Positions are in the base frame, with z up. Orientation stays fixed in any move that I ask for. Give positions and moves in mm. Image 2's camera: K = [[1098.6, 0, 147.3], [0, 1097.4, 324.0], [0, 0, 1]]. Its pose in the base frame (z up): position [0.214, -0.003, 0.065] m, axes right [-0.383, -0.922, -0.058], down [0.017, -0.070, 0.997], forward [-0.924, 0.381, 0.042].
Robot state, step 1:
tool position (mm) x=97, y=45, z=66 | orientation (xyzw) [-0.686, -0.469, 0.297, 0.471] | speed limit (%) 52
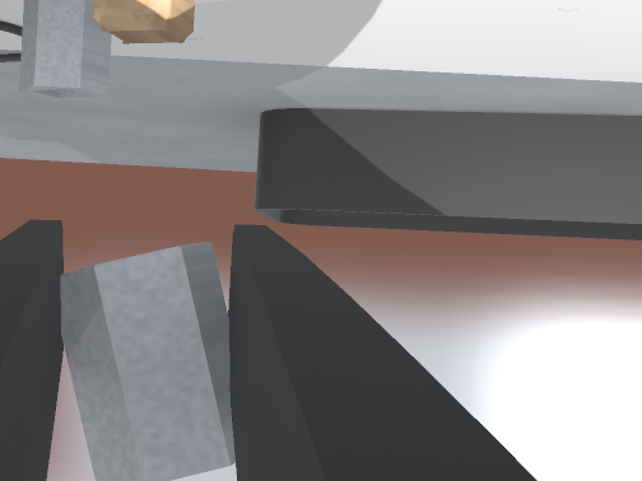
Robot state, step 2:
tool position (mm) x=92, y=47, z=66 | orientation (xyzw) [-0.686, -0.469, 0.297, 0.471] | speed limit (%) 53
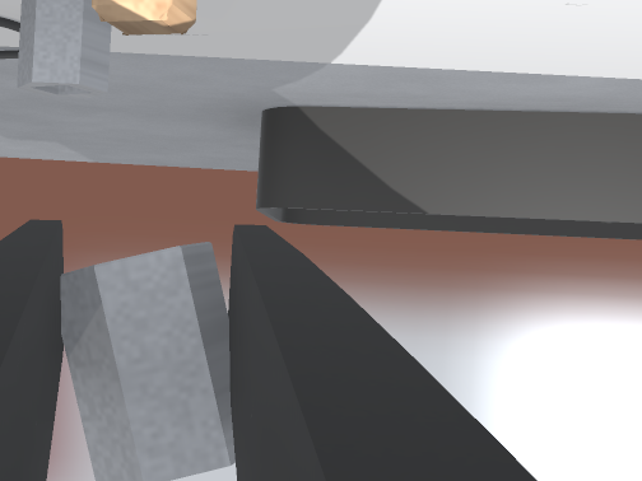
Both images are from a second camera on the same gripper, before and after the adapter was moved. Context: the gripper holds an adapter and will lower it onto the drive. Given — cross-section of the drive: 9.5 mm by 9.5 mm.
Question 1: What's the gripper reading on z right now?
66 mm
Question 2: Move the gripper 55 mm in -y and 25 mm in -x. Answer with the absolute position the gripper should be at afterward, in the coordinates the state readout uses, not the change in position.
x=67, y=-8, z=66
